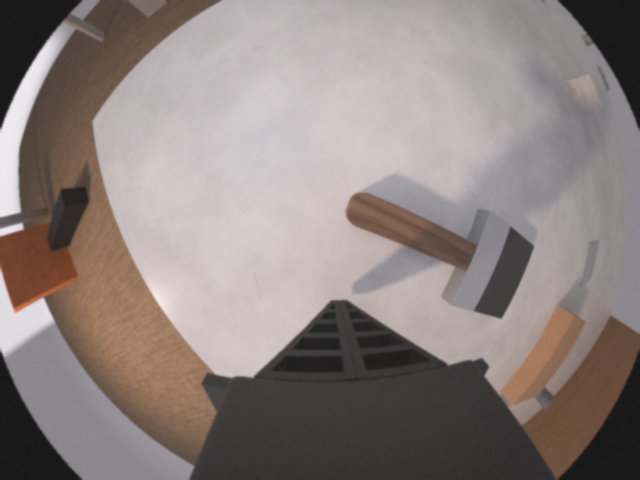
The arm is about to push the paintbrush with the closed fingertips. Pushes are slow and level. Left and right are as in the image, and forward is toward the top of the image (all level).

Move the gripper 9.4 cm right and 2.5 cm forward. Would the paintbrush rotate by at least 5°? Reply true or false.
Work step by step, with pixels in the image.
The push goes from [338, 305] to [476, 261].
In the image, it goes mostly right.
The center of mass is at [476, 260].
The push's line passes through the center of mass.
Pushing right, through the center of mass, slides it with almost no turn.
Answer: false
